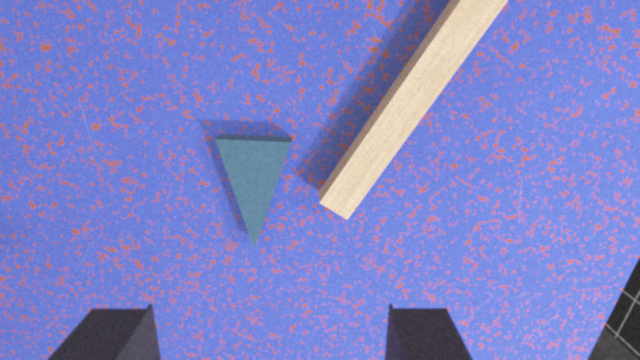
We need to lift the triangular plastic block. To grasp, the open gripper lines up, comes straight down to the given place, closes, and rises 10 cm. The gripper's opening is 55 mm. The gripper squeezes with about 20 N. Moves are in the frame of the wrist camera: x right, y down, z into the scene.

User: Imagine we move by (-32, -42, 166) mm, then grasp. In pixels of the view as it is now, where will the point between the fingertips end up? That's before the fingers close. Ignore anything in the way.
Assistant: (257, 173)

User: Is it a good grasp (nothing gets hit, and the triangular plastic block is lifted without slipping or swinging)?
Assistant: Yes
